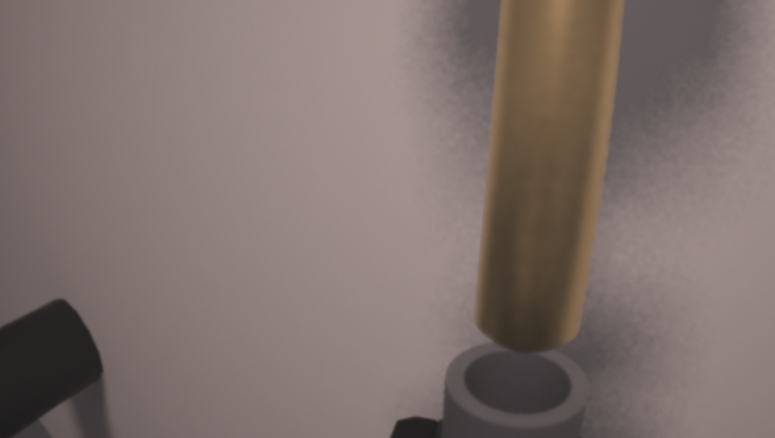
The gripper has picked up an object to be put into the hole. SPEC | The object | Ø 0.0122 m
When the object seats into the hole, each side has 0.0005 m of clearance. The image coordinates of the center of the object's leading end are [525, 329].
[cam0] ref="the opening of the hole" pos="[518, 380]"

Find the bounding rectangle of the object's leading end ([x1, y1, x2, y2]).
[484, 309, 565, 352]

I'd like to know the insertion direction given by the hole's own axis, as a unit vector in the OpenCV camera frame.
[-0.08, 0.97, 0.22]

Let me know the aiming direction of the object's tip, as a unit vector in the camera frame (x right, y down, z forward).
[-0.08, 0.97, 0.22]

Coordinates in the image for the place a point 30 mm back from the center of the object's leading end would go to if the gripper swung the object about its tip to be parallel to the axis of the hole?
[556, 64]

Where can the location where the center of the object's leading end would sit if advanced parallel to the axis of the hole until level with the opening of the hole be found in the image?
[518, 379]

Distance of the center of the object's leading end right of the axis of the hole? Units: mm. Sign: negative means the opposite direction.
0.0

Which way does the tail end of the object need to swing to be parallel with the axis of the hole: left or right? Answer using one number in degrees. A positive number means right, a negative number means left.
0
